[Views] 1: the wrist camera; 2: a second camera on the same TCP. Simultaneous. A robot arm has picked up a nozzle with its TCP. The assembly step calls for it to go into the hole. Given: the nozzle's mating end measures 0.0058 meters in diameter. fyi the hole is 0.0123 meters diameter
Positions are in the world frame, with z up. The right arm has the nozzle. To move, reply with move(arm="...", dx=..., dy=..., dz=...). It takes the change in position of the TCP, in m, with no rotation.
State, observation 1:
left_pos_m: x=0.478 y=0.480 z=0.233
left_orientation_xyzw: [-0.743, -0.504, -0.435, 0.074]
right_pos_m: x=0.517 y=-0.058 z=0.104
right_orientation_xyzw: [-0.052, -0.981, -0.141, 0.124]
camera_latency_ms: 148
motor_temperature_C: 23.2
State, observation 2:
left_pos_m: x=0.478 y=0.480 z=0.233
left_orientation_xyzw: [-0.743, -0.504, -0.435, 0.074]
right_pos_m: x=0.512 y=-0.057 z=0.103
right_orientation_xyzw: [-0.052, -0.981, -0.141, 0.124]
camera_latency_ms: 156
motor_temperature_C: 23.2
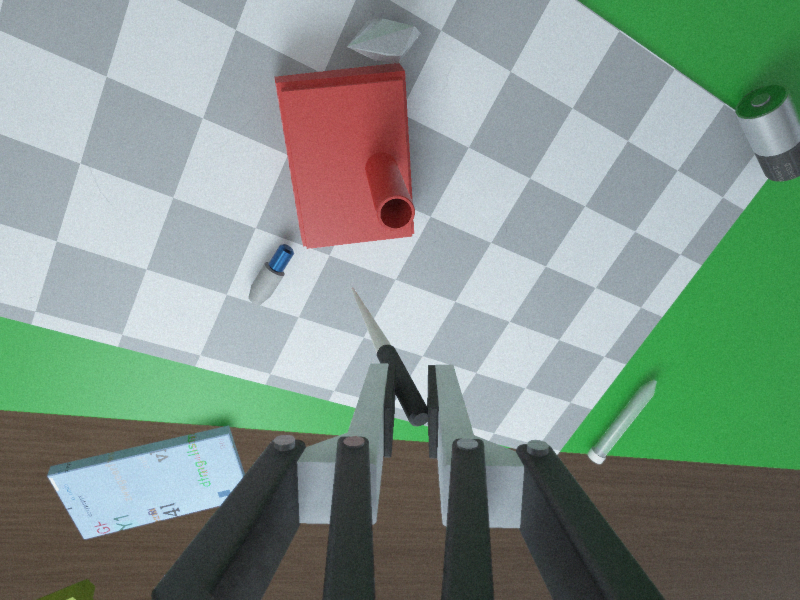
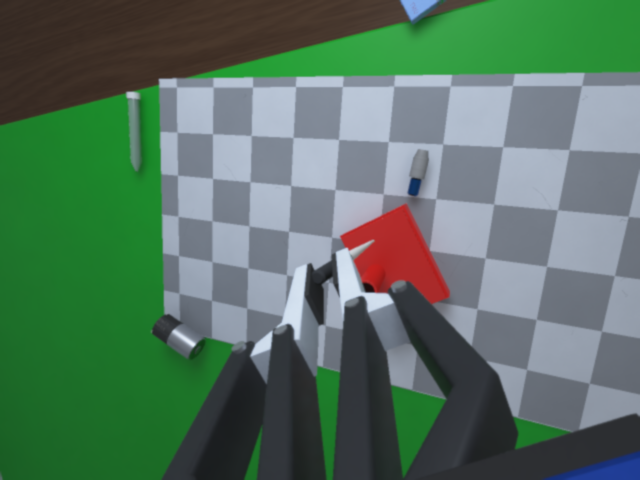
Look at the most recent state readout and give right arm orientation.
[-0.052, -0.981, -0.141, 0.124]

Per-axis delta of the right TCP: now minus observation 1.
x=-0.005 y=0.001 z=-0.001
